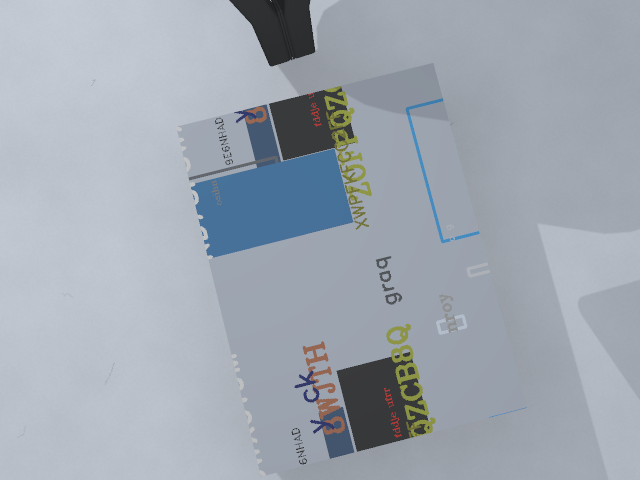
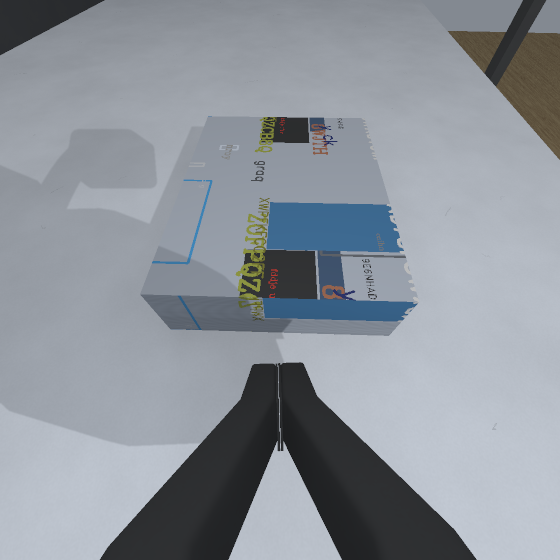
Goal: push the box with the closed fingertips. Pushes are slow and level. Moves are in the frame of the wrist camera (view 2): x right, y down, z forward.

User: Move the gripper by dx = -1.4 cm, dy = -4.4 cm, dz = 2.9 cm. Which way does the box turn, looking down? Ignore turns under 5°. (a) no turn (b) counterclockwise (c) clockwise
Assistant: c

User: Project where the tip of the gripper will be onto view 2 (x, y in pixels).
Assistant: (250, 268)

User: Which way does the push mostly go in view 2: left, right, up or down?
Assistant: up

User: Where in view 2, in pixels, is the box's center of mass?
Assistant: (282, 207)

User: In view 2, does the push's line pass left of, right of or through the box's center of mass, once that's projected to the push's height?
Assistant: Left of it
